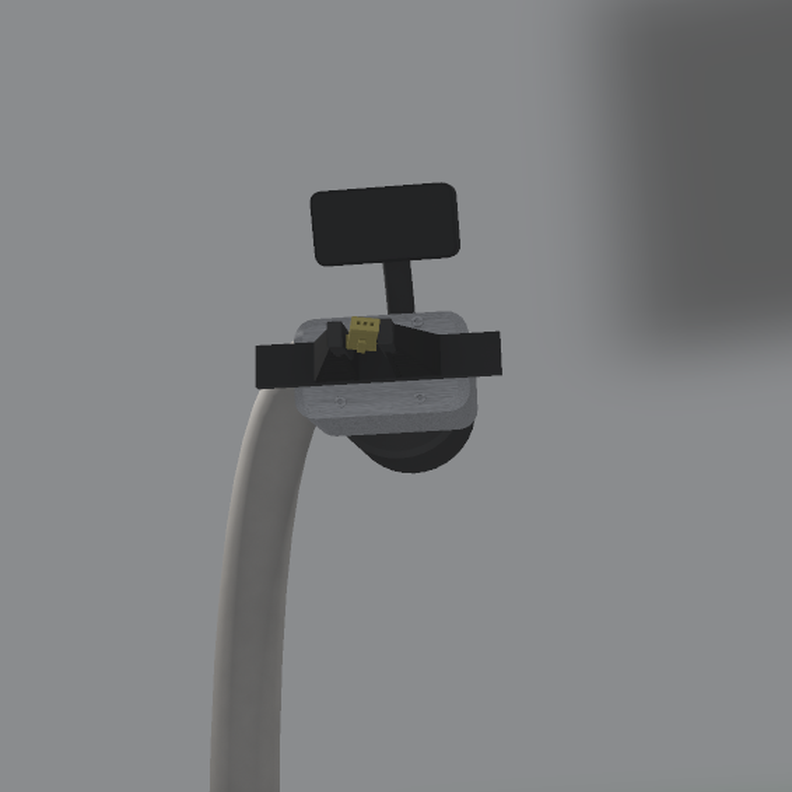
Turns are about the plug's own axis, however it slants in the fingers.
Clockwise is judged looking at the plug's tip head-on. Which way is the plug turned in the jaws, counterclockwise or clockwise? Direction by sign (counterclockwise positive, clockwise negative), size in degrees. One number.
-6
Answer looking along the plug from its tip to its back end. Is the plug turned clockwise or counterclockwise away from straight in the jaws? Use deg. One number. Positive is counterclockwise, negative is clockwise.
-6
